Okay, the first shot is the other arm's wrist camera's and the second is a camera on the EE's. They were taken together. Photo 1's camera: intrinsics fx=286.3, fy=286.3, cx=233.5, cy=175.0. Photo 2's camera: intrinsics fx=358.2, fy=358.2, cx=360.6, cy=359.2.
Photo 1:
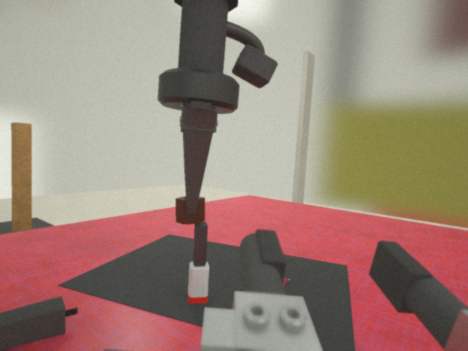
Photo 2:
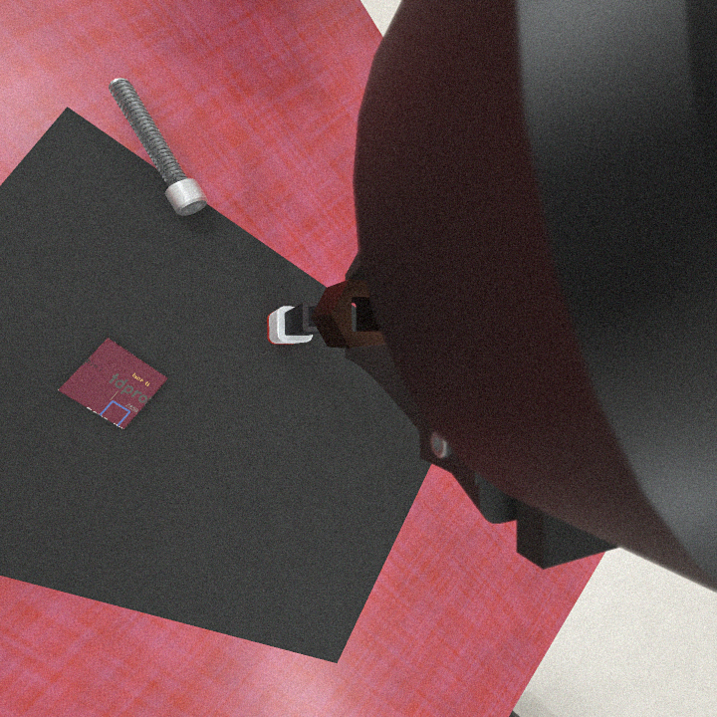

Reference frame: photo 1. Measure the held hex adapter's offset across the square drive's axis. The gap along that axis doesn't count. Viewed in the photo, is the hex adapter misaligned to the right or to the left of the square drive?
Left
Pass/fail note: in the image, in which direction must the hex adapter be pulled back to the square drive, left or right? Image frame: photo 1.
Right
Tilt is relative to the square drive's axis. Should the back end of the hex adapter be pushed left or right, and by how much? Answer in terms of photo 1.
Right, 3°
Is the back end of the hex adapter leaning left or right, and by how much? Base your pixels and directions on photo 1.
Left, 3°
